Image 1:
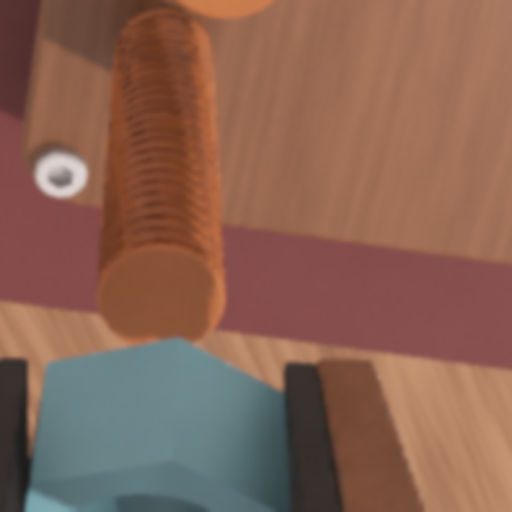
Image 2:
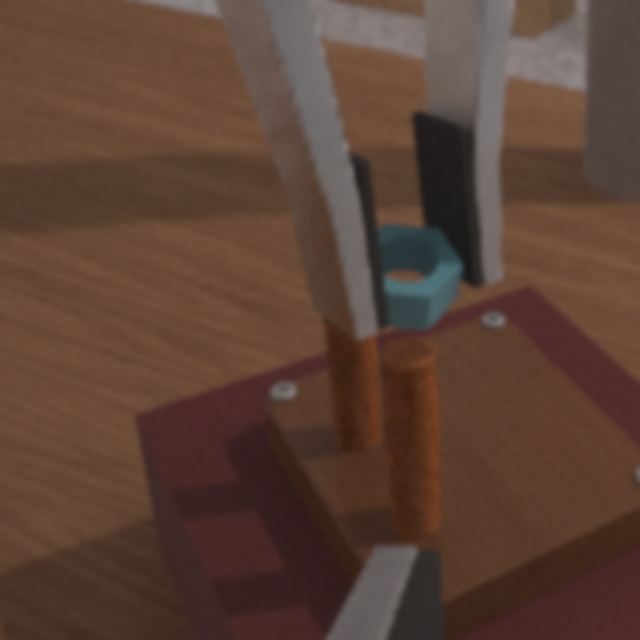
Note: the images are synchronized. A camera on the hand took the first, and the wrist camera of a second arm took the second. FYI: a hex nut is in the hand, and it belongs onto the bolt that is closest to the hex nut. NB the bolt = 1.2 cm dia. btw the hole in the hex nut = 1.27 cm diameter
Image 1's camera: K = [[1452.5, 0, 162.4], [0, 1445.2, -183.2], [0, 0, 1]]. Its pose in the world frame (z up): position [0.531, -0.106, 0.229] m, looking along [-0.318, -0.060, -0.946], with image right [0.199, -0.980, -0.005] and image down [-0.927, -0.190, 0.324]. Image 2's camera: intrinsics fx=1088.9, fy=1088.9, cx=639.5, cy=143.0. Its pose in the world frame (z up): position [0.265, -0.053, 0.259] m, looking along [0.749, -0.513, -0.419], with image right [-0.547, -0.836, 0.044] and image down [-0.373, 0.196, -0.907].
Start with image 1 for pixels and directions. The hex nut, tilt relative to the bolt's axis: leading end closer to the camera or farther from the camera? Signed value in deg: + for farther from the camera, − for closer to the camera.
-17
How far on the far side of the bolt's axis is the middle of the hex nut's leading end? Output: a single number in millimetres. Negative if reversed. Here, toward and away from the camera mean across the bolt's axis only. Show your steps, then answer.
Image 1: leading end at (158, 415), bolt at (160, 300)
Image 2: leading end at (403, 293), bolt at (407, 351)
Let g be the gap along the axis, d the offset away from image 1's camera, and s the offset to the right in image 1
s ≈ -0.1 mm
In image 1 it looks 8.8 mm out along the axis: 0.61 g + 0.79 d = 8.8
In image 2 it looks 11.8 mm out along the axis: 0.82 g - 0.49 d + 0.3 s = 11.8
Solving: g = 14.4 mm, d = 0.0 mm
Final answer: 0.0
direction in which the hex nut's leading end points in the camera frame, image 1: [0.05, -0.58, 0.81]
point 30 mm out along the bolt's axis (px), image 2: (400, 227)
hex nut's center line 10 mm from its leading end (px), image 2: (407, 259)
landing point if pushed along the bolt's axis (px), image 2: (406, 351)
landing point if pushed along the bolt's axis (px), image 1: (159, 300)
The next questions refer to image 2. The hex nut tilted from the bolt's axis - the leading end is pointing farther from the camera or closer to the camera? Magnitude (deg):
farther, 16°
